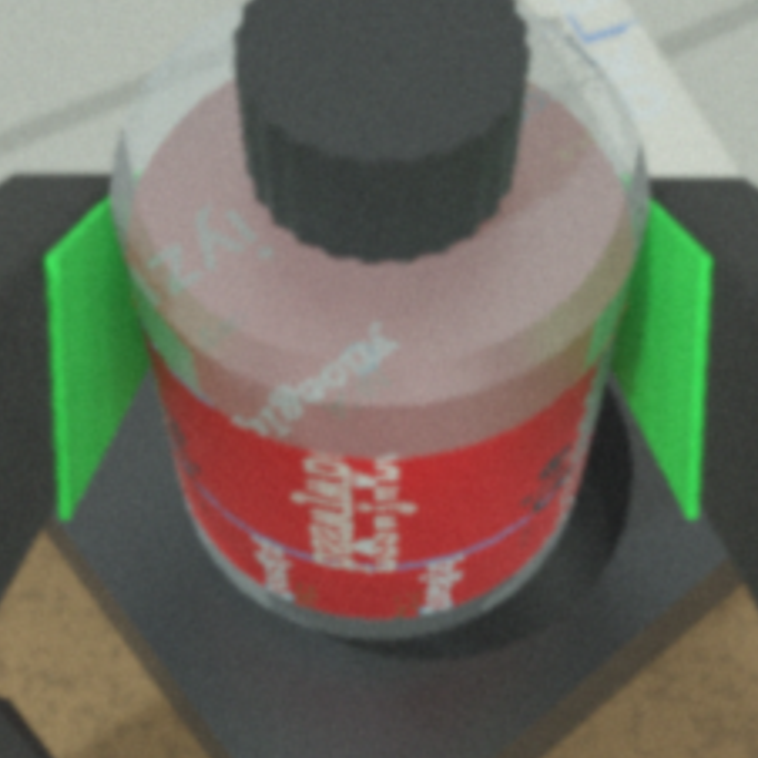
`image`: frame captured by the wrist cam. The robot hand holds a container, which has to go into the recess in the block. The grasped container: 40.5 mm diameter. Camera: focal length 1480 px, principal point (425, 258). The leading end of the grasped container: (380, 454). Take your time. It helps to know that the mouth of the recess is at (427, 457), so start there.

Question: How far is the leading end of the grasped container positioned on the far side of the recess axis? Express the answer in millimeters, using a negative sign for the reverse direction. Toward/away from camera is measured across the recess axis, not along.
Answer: -0.7
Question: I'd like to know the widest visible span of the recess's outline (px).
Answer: 413
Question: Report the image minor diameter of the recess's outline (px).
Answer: 373
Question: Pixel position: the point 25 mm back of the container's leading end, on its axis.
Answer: (380, 330)
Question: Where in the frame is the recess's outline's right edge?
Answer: (633, 464)
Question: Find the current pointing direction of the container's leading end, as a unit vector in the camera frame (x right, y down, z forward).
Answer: [-0.03, 0.55, 0.83]
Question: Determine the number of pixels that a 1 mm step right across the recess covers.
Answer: 9.6
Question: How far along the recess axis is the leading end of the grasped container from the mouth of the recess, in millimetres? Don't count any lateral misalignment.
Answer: 1.9 mm
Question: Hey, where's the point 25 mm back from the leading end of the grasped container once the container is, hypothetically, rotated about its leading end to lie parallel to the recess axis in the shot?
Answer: (380, 330)
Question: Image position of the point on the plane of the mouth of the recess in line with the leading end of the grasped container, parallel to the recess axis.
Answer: (380, 462)
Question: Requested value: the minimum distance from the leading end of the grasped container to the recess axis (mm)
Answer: 4.9
